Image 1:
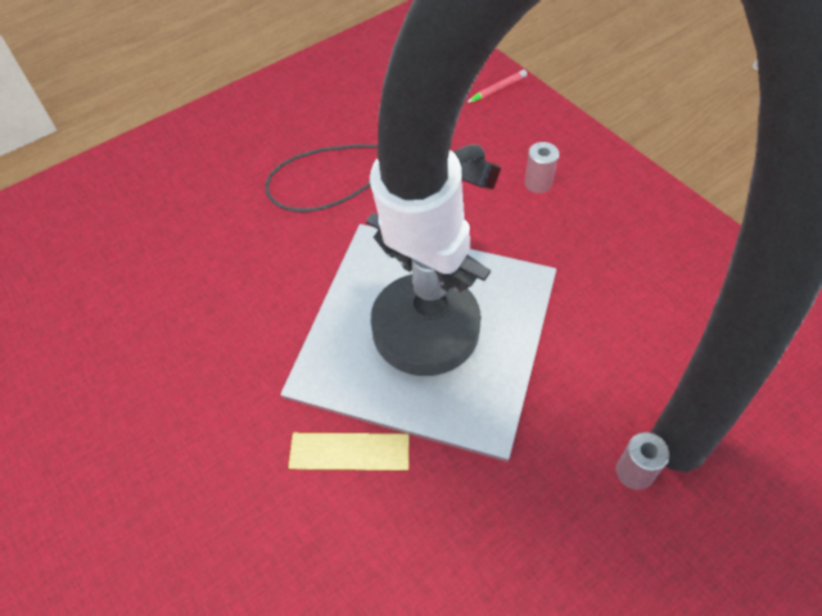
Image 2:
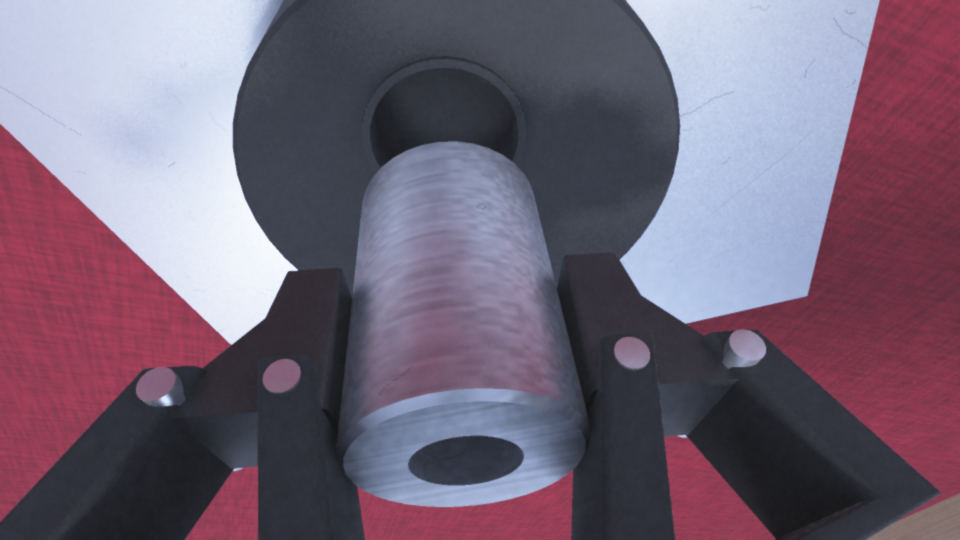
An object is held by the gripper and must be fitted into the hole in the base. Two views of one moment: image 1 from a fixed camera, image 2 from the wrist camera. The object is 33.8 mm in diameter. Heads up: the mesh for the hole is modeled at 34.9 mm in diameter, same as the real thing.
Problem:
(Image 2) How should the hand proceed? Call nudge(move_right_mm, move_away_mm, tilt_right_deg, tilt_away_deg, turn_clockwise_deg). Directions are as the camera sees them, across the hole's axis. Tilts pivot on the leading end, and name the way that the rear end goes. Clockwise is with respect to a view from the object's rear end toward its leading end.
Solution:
nudge(-0.1, 0.4, -1, -2, 0)
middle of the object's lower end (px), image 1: [430, 285]
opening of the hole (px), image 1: [430, 302]
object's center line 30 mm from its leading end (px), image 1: [430, 268]
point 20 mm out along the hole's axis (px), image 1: [430, 291]
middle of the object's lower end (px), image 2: [449, 215]
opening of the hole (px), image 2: [445, 140]
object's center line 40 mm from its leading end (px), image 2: [462, 396]
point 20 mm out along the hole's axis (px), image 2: [447, 190]
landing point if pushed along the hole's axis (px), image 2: [445, 138]
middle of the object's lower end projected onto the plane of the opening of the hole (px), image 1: [430, 302]
